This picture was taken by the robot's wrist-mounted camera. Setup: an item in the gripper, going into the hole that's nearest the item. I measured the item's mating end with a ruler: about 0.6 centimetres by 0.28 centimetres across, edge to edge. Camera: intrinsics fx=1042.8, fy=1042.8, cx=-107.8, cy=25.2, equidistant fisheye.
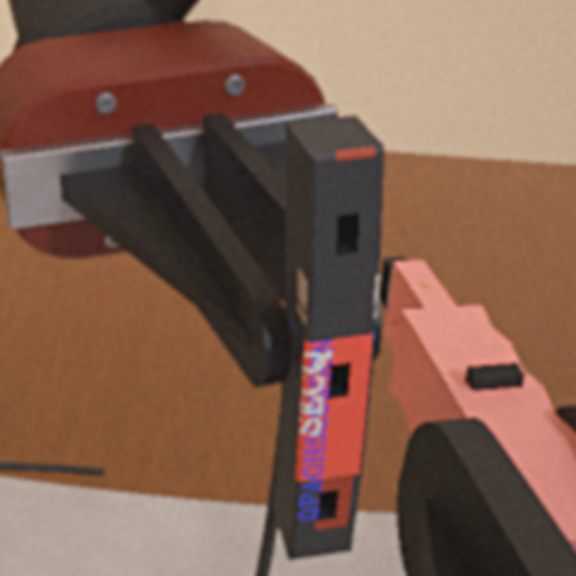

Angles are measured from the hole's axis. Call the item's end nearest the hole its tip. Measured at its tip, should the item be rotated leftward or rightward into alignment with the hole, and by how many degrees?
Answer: Leftward, 2°

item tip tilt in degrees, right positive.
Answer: 2

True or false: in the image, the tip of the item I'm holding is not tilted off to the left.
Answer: True

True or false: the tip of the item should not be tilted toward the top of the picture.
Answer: False

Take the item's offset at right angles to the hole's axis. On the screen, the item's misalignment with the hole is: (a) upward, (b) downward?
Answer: (a) upward

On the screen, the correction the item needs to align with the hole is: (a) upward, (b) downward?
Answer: (b) downward

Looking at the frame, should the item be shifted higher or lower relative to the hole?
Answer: Lower
